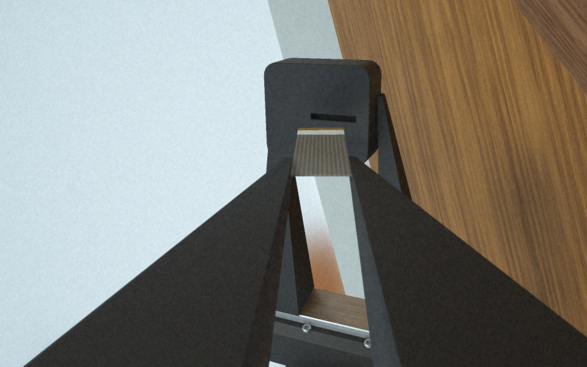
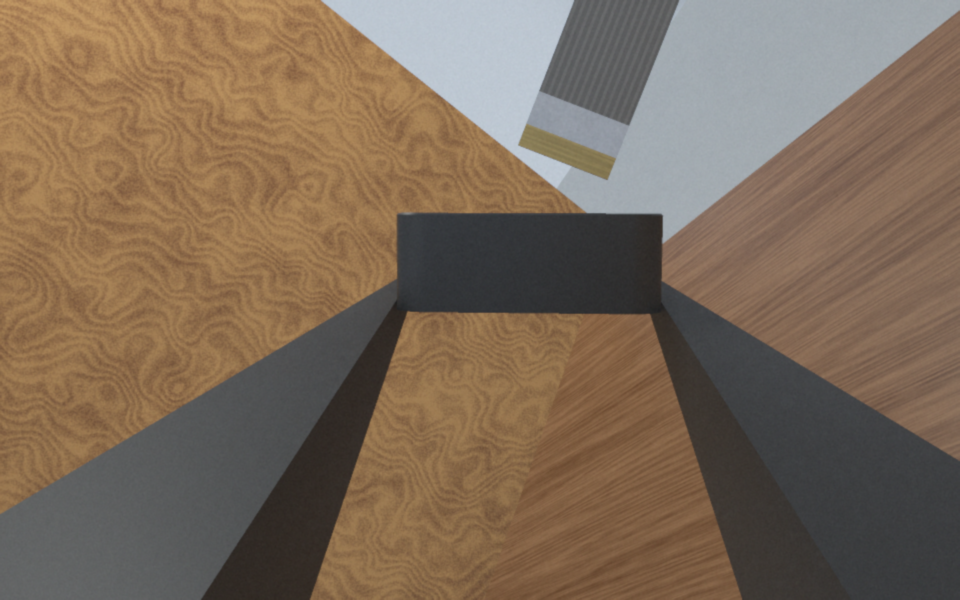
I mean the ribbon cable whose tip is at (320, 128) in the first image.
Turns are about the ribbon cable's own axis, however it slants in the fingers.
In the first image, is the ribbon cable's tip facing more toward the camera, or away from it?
Away

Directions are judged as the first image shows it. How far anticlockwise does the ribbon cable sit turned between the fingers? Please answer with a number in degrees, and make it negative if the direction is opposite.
0

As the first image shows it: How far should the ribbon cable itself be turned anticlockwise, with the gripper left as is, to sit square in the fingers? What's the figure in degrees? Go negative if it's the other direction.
0
